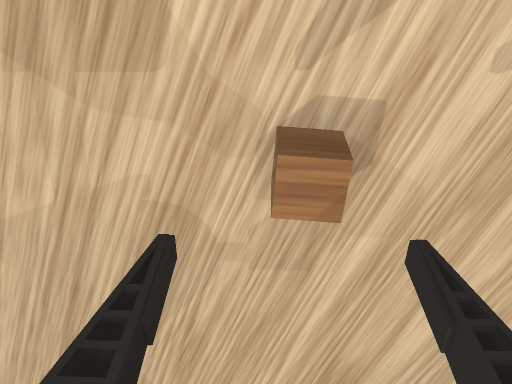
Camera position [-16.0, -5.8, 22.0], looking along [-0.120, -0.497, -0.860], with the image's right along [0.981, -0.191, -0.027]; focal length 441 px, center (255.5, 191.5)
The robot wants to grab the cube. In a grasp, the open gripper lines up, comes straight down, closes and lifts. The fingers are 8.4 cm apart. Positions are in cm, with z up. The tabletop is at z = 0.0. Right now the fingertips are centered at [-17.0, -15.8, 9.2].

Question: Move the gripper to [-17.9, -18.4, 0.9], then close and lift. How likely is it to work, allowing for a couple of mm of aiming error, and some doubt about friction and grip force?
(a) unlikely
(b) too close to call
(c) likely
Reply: a

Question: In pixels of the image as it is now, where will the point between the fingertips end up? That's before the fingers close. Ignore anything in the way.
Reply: [276, 196]

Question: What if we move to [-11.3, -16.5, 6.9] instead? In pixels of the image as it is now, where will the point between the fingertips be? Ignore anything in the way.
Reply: [431, 210]

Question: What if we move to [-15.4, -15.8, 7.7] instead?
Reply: [330, 218]

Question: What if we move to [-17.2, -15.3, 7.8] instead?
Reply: [283, 218]

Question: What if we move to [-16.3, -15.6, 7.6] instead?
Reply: [307, 218]
